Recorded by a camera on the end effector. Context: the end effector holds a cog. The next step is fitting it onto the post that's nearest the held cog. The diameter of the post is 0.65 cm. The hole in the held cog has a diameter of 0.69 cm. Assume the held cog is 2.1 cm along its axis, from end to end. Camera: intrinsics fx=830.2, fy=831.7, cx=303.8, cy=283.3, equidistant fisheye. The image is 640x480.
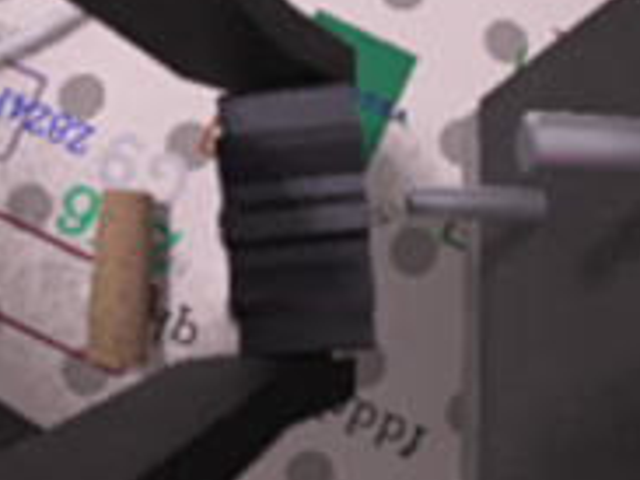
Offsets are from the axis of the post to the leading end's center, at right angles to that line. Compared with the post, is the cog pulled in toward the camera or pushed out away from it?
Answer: Pulled in

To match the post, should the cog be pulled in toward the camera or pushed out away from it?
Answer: Pushed out

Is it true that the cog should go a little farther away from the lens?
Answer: Yes

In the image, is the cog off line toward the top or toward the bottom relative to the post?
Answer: Toward the bottom

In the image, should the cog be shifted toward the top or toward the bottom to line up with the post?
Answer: Toward the top

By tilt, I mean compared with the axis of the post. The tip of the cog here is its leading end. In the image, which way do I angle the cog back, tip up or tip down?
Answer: Tip down

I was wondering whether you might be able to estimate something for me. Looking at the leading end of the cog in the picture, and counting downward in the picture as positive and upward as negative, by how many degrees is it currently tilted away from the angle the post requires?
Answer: -6°

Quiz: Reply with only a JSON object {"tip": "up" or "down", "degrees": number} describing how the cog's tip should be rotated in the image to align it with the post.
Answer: {"tip": "down", "degrees": 6}

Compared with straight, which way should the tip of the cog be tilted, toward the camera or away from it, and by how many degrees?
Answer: Away from the camera, 5°
